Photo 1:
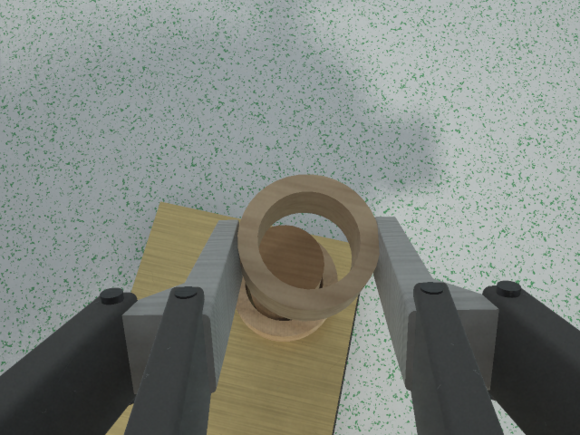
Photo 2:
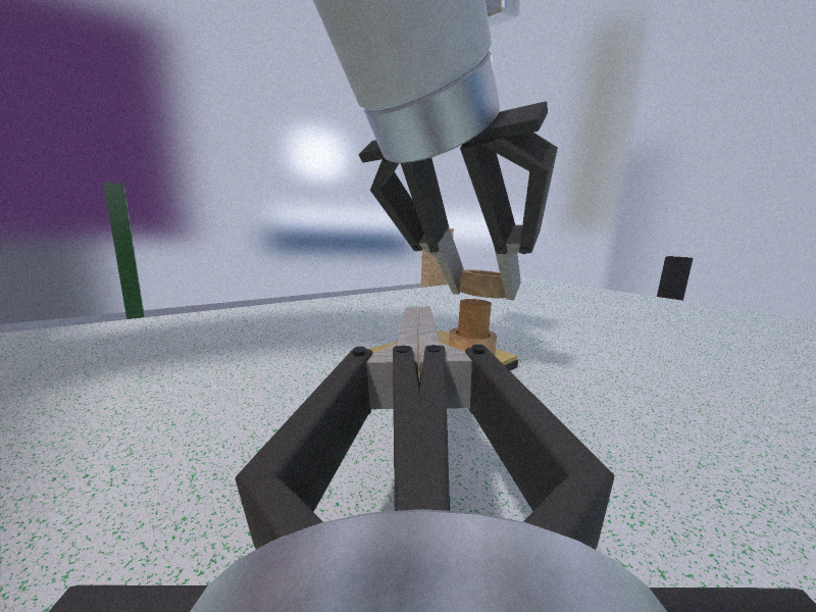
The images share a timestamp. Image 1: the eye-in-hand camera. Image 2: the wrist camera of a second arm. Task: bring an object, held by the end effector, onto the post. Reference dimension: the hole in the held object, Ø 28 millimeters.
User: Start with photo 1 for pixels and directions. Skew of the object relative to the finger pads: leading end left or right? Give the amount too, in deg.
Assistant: left, 4.6 degrees
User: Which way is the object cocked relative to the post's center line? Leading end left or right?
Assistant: left
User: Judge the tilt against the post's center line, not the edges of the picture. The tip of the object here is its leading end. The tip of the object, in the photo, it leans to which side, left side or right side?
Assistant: left
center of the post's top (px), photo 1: [284, 263]
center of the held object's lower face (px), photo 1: [305, 256]
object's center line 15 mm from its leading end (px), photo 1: [308, 240]
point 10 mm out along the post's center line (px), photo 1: [284, 254]
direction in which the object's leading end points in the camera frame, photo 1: [-0.04, 0.36, 0.93]
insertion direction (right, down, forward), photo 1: [-0.01, 0.33, 0.95]
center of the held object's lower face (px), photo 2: [483, 293]
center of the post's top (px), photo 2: [475, 302]
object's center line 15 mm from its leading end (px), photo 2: [486, 274]
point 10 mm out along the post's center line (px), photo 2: [476, 289]
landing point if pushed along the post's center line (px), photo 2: [482, 303]
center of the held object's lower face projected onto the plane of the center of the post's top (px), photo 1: [304, 263]
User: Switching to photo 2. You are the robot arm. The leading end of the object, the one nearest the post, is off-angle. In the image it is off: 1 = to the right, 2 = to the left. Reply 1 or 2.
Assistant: 2
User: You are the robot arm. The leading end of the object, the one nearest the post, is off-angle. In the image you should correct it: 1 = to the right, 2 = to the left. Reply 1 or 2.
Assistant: 1
